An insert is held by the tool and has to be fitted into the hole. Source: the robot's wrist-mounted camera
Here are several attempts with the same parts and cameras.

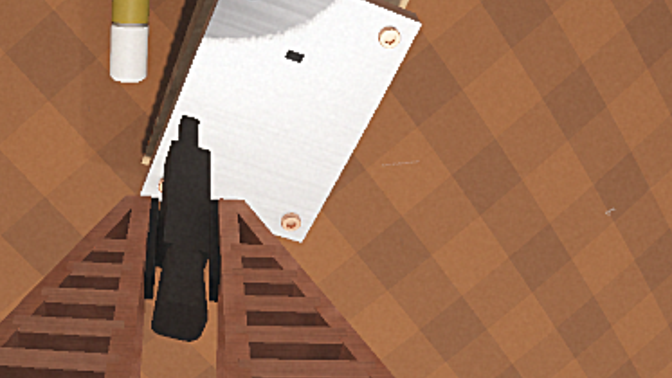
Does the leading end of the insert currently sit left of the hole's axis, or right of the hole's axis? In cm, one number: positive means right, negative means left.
-2.3

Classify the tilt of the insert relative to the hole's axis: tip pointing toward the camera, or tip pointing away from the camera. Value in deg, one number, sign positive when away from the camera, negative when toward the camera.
3
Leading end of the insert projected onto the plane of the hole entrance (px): (191, 67)
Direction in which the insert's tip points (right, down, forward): [0.00, -0.53, 0.85]

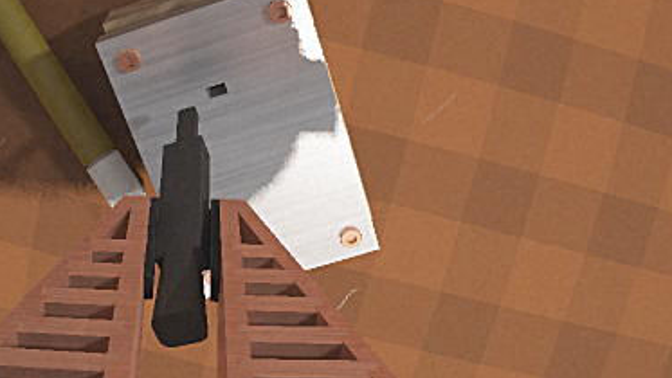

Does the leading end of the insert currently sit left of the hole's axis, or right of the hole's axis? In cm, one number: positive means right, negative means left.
-0.5

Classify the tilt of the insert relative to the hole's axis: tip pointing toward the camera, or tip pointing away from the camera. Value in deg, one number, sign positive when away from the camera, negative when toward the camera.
-9

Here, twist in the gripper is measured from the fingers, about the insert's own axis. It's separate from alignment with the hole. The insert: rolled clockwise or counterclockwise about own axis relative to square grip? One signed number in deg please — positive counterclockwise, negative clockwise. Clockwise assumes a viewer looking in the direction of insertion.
21

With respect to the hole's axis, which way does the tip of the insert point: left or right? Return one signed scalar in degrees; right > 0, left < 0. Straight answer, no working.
-2
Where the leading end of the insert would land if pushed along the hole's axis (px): (190, 93)
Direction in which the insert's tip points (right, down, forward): [0.00, -0.57, 0.82]

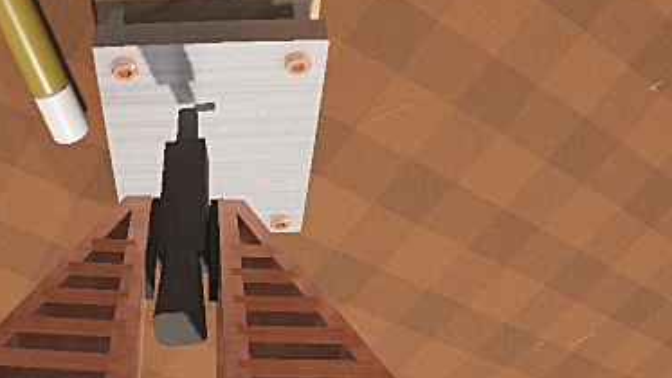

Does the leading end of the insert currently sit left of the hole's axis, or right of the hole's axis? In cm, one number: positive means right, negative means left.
-0.3

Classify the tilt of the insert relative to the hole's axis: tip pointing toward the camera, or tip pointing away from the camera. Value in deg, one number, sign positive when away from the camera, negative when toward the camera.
19

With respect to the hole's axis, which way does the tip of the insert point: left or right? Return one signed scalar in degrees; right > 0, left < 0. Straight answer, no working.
2
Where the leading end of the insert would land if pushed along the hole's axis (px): (188, 103)
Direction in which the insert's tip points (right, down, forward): [0.00, -0.57, 0.82]

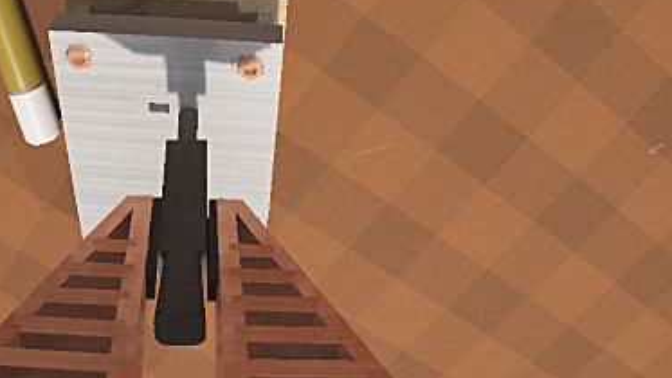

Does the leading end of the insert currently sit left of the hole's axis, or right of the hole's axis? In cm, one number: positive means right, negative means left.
0.6

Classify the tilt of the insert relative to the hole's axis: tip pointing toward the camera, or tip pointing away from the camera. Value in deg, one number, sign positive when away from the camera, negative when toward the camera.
13

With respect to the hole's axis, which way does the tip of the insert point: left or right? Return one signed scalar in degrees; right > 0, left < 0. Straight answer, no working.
-3
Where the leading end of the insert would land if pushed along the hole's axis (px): (188, 109)
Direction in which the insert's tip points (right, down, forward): [0.00, -0.57, 0.82]

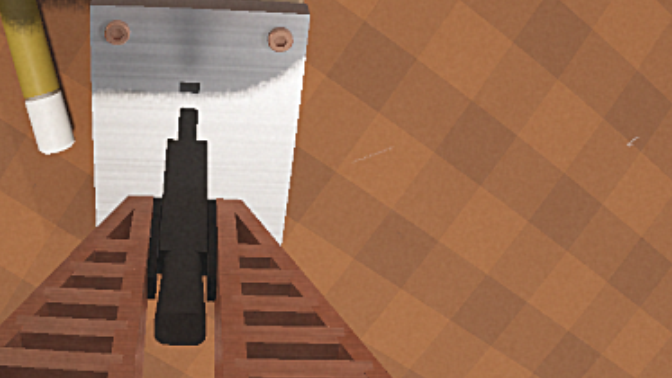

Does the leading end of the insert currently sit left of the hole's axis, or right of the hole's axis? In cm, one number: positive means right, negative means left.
0.0

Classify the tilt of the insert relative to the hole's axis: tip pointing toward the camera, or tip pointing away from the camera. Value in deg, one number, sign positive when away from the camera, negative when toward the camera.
0

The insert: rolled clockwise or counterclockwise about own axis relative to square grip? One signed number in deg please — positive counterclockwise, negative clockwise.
0

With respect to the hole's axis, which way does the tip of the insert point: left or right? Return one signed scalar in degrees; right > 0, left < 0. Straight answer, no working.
0
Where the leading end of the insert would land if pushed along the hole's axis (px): (189, 87)
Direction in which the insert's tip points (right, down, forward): [0.00, -0.57, 0.82]

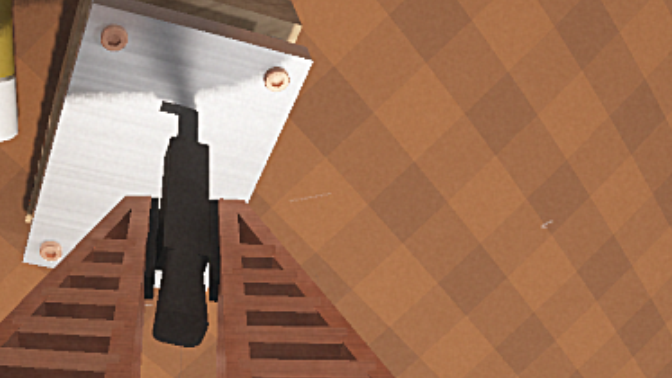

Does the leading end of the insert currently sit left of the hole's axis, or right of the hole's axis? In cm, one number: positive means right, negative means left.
0.3

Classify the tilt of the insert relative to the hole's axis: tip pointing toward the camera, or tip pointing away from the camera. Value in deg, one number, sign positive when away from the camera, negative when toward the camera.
3

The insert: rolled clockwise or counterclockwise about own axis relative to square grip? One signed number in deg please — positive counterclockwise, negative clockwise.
-14

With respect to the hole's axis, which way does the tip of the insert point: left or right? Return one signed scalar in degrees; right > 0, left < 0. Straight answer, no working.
5
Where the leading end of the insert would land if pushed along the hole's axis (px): (188, 109)
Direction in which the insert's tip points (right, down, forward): [0.00, -0.57, 0.82]

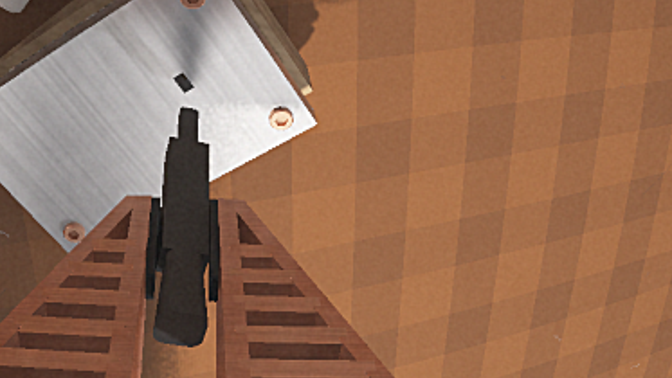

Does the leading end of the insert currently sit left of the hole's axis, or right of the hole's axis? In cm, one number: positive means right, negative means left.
0.1

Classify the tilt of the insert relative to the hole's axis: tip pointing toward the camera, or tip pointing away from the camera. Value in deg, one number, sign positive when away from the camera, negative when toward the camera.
0

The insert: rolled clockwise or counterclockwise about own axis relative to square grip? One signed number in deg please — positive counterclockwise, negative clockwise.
-10

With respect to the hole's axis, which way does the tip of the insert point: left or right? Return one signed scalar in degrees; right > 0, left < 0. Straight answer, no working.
0
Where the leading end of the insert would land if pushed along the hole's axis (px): (189, 95)
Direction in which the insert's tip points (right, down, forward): [0.00, -0.57, 0.82]

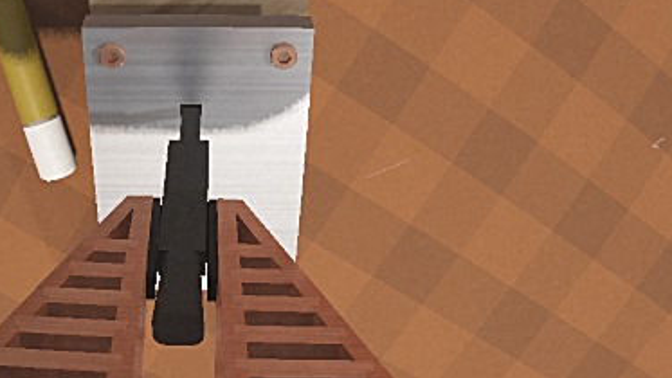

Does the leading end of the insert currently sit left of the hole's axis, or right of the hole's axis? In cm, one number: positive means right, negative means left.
0.0

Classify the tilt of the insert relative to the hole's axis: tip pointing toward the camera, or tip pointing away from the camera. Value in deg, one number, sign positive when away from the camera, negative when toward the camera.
0

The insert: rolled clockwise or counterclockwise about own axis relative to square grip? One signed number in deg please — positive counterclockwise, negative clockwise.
3

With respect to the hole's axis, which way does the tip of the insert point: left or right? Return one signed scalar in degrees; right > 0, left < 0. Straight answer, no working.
1
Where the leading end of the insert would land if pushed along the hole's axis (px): (191, 110)
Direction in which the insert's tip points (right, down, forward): [0.01, -0.57, 0.82]
